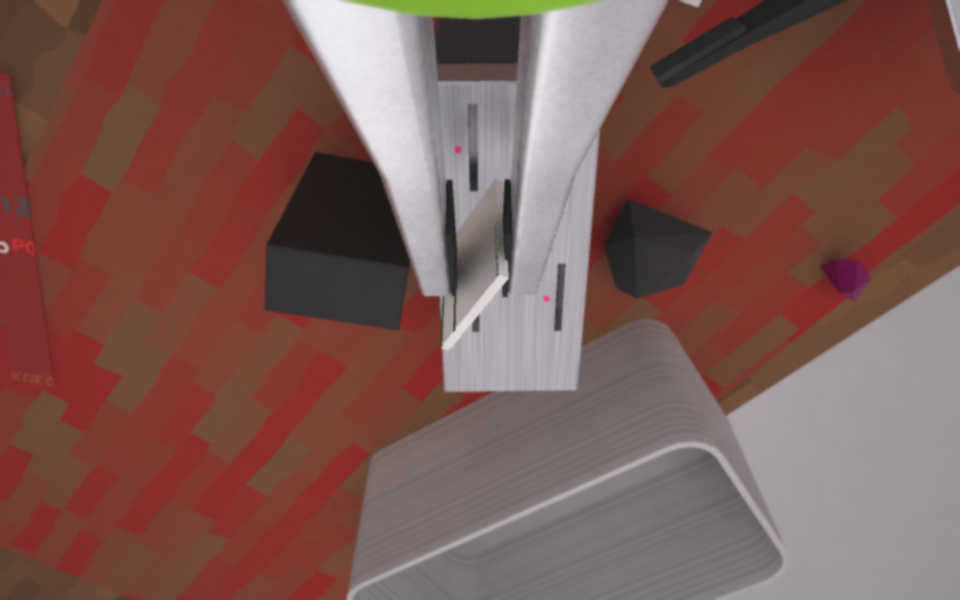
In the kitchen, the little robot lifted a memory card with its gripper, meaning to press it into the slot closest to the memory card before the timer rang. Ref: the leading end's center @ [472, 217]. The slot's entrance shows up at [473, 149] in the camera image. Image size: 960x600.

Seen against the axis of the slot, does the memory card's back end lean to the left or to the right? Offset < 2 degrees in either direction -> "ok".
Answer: ok

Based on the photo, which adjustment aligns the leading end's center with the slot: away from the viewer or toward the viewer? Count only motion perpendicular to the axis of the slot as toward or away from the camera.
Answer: toward

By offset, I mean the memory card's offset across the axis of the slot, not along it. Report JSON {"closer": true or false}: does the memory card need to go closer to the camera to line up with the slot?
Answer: {"closer": true}

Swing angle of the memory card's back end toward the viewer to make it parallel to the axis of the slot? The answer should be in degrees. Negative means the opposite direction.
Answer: 12

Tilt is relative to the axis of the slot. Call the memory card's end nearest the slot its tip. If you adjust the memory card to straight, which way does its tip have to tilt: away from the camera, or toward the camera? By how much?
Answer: Away from the camera, 12 degrees

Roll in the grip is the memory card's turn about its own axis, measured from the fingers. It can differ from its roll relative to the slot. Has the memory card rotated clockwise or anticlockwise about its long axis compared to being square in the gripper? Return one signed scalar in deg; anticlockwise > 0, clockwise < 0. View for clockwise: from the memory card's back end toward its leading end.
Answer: -30

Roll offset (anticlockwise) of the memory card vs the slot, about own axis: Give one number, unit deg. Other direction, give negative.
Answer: -30
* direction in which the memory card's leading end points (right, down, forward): [-0.01, -0.70, 0.71]
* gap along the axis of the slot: 30.3 mm
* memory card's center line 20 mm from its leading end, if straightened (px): [472, 259]
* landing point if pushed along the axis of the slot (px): [472, 167]
